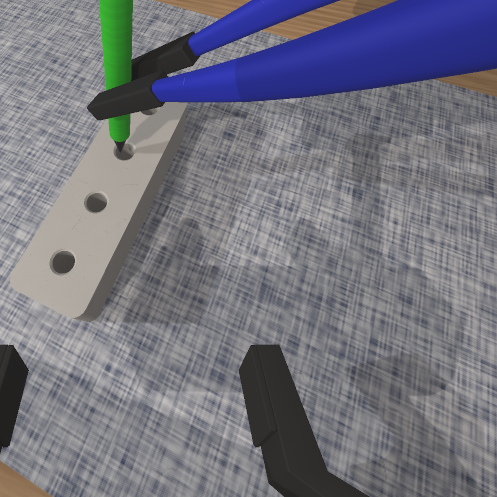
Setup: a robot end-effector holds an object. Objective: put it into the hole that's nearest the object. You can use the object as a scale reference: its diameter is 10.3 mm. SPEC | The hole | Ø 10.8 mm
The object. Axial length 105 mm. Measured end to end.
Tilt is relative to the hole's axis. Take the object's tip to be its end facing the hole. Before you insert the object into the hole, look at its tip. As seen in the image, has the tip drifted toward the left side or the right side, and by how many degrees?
The left side, 5 degrees
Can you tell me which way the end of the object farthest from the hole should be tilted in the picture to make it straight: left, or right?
Left
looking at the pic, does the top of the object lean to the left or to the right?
right
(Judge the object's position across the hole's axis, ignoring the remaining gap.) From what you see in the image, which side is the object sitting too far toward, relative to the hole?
The left
